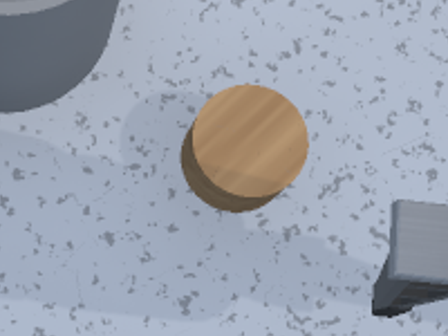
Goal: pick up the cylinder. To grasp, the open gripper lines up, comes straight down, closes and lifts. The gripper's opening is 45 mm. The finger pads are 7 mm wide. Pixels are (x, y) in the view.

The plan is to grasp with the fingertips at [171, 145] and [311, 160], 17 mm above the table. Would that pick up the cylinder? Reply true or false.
true
